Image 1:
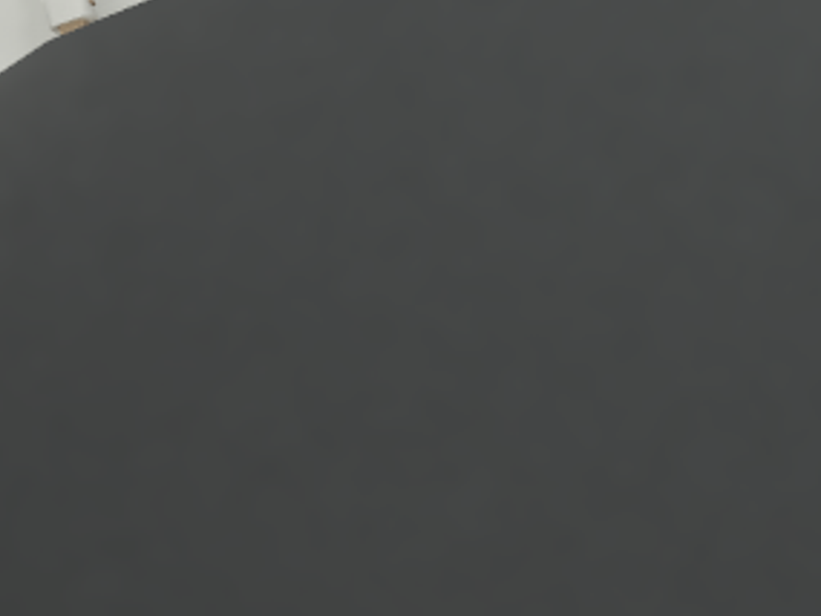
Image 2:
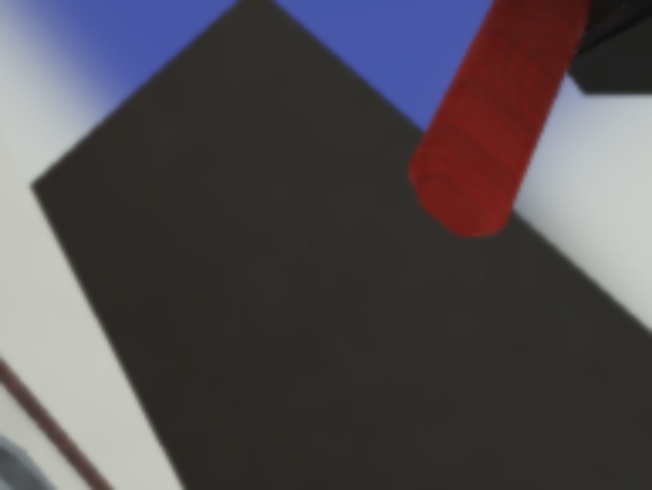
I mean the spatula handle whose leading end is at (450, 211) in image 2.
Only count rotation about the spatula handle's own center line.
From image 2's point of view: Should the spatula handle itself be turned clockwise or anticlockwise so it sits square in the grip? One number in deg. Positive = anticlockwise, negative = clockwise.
-13
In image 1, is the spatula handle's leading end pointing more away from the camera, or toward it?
Away
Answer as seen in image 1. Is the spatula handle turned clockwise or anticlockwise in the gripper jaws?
Clockwise
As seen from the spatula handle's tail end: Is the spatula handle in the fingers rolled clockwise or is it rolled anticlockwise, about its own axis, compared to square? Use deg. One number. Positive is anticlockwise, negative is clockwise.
-13
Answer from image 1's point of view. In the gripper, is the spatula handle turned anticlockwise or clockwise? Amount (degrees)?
Clockwise, 13°
